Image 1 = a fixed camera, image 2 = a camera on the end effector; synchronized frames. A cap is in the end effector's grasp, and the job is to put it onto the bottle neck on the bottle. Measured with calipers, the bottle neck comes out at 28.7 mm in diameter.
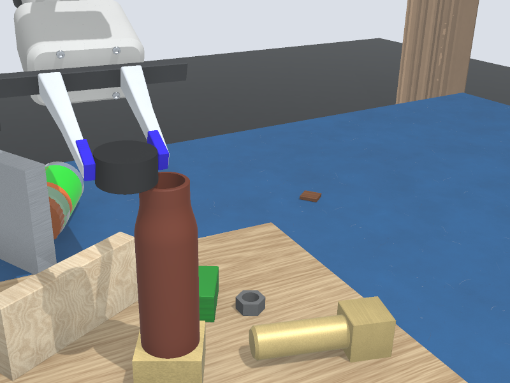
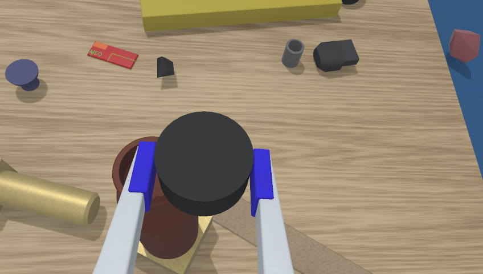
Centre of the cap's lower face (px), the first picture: (126,181)
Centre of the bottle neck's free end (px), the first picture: (164,180)
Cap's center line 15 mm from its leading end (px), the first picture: (125,155)
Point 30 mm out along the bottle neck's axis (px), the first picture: (162,129)
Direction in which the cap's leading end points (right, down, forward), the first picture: [-0.05, 0.90, 0.43]
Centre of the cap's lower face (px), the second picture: (204,173)
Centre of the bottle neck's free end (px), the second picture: (150,169)
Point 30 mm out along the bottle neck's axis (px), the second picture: (139,136)
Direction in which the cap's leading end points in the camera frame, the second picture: [-0.09, 0.46, 0.88]
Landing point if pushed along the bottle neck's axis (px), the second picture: (204,175)
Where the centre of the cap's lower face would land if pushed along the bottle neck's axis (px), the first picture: (127,185)
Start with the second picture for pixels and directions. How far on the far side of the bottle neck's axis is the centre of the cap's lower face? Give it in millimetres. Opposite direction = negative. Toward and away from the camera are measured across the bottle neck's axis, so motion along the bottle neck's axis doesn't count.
-5.7
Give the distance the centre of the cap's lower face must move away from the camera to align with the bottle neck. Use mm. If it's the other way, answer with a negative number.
5.7
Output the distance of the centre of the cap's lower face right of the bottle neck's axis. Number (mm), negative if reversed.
19.9
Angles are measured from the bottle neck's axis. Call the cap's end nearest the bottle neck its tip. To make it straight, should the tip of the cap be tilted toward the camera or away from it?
The tip should be tilted 3° away from the camera.
